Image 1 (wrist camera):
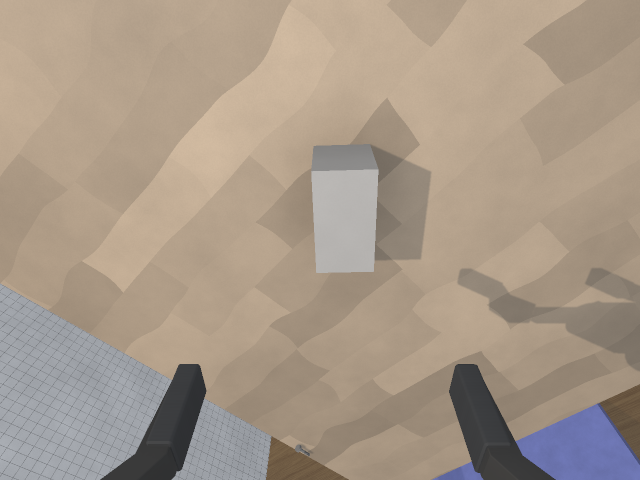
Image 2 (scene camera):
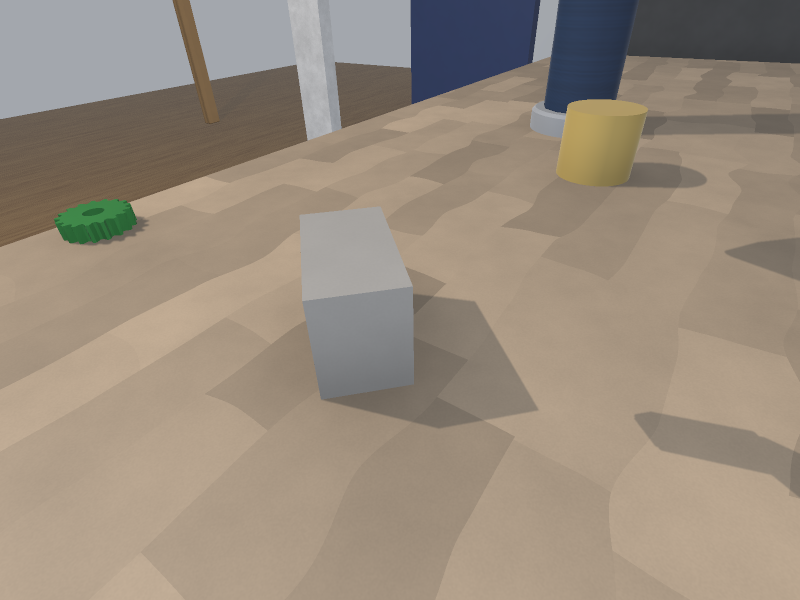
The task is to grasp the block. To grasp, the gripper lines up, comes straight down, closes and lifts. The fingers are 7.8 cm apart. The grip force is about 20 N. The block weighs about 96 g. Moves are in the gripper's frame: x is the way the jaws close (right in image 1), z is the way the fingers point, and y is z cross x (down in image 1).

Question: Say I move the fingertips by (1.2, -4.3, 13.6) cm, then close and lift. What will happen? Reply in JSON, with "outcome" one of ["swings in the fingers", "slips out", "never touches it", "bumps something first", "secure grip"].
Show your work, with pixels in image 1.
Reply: Open fingertips: (278, 129) and (416, 128)
Their height above the table: 2.1 cm
Way in: clear.
Between the pads: nothing. They close 1.0 cm to the side of it.
Answer: {"outcome": "never touches it"}
